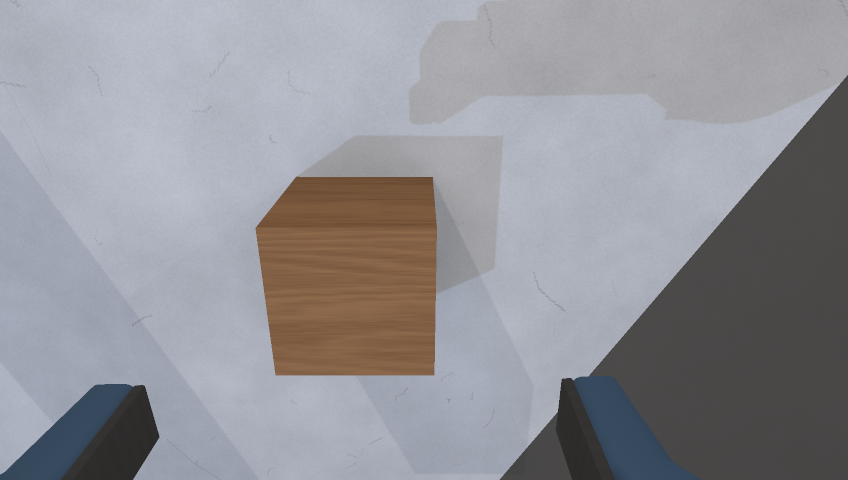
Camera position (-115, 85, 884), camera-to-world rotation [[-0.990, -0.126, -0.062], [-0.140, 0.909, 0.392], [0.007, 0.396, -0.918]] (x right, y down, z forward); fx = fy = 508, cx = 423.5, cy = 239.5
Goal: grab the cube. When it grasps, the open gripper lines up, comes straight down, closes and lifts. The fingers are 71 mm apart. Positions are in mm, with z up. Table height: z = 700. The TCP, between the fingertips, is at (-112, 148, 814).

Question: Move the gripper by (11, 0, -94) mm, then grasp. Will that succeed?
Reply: Yes

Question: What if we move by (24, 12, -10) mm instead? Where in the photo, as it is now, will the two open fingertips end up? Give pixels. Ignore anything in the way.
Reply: (61, 408) and (415, 402)

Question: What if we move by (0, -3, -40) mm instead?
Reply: (230, 285) and (521, 281)

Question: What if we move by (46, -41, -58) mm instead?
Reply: (63, 91) and (355, 87)

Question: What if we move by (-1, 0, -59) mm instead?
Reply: (256, 263) and (508, 259)

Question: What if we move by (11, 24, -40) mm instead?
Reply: (190, 368) and (457, 364)

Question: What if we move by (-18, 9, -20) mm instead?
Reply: (281, 387) and (602, 382)

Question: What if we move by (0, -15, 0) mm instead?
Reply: (147, 338) and (580, 331)
